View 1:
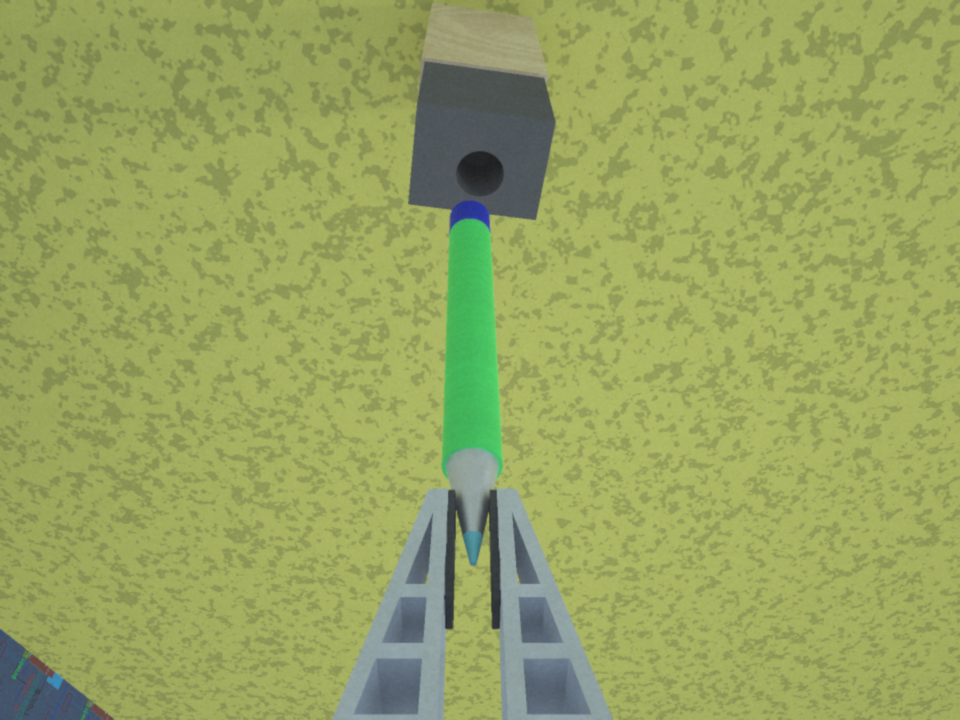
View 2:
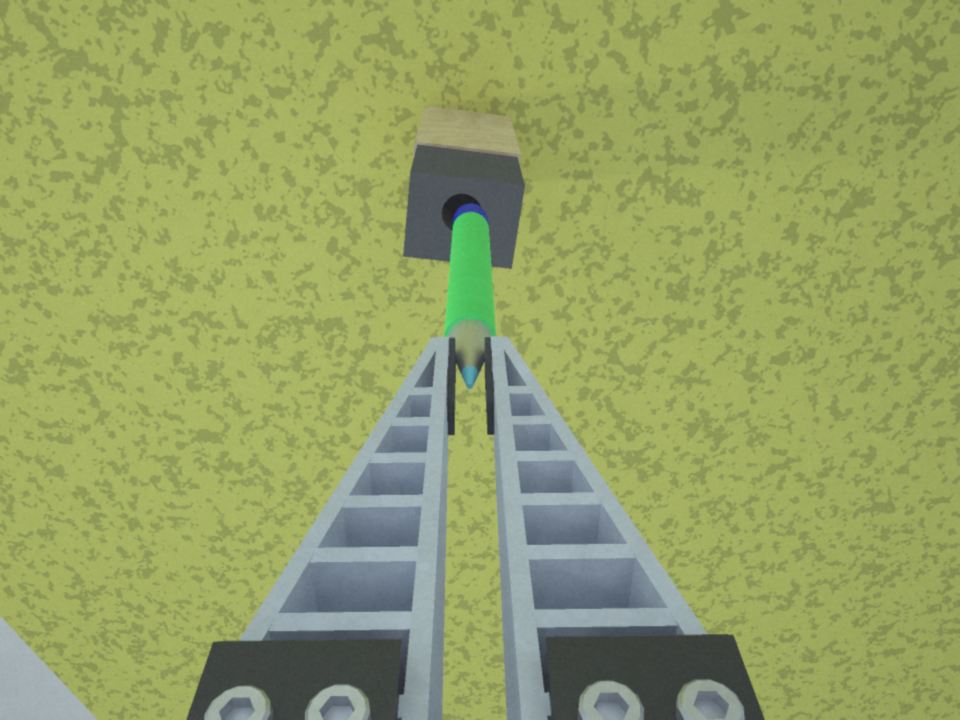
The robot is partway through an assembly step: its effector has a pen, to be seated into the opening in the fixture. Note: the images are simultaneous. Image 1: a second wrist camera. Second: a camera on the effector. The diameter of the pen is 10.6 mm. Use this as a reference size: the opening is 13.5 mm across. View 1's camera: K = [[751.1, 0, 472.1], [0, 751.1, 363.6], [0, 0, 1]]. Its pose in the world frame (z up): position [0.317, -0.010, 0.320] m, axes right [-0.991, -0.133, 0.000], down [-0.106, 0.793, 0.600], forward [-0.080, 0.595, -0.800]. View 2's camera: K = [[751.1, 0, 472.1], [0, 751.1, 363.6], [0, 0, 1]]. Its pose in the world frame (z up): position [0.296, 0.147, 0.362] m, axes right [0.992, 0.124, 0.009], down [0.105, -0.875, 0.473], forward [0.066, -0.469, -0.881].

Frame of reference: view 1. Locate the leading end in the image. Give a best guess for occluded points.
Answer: [469, 216]
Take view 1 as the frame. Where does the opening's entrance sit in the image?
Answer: [480, 174]
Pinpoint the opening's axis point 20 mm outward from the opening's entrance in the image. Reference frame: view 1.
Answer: [480, 204]
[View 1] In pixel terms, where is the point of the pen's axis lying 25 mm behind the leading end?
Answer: [470, 266]
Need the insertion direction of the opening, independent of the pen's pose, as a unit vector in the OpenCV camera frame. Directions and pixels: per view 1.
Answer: [0.00, -0.60, 0.80]
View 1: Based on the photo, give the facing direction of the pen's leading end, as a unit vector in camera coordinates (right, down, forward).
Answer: [-0.01, -0.63, 0.78]
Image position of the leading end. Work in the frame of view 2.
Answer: [470, 219]
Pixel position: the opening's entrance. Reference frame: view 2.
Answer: [461, 213]
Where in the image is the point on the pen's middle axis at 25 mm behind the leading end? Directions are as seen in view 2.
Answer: [470, 243]
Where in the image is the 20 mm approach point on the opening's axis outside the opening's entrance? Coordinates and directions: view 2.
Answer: [461, 232]
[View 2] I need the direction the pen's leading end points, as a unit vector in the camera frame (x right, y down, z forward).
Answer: [0.00, -0.44, 0.90]
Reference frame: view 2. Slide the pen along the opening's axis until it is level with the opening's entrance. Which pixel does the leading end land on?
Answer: [470, 202]
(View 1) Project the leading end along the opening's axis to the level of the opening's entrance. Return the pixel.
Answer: [469, 187]
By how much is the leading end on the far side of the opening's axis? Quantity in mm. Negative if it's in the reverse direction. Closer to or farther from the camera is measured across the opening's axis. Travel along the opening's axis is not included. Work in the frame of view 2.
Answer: -3.9
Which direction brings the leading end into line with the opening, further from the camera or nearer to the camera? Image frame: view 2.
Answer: Further
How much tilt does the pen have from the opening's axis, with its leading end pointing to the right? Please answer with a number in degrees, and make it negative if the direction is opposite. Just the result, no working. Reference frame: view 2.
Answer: 0
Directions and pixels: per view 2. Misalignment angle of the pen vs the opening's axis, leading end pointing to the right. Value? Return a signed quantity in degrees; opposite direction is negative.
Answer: 0
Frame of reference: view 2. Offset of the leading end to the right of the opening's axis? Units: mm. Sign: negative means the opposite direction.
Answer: 2.8
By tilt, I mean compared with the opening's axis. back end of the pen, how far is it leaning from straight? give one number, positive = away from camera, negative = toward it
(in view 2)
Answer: -2°
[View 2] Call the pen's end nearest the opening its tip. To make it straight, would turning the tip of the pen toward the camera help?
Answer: Yes
